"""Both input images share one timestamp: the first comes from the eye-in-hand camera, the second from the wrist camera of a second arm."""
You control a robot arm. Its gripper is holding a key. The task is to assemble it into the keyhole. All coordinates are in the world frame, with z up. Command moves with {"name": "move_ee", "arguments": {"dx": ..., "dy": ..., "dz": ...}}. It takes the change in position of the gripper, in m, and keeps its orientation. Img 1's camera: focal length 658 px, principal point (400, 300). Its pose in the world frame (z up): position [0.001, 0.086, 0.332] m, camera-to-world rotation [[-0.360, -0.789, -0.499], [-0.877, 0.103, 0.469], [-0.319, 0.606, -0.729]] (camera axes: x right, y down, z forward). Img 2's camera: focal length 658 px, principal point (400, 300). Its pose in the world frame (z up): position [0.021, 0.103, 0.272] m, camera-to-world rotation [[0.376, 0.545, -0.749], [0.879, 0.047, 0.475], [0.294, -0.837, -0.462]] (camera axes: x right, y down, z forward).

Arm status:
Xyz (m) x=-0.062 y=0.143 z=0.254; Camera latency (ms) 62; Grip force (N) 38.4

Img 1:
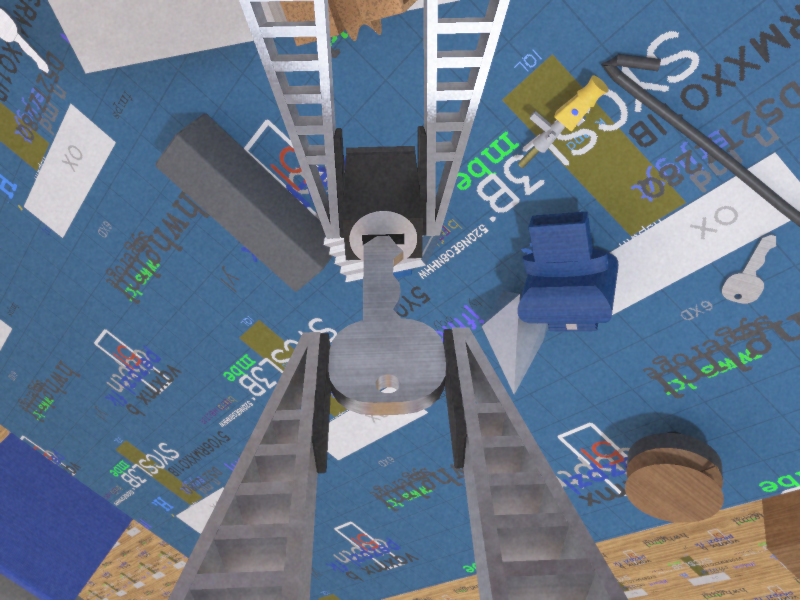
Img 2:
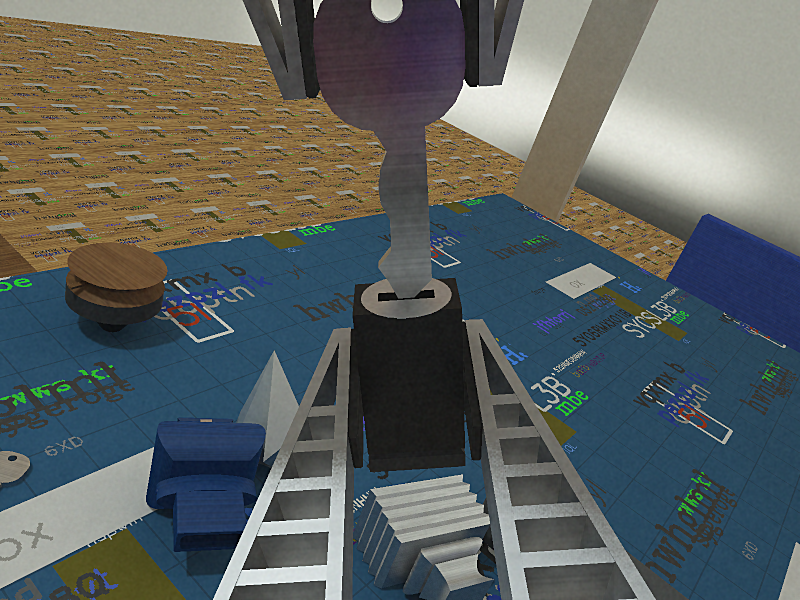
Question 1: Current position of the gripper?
x=-0.062 y=0.143 z=0.254
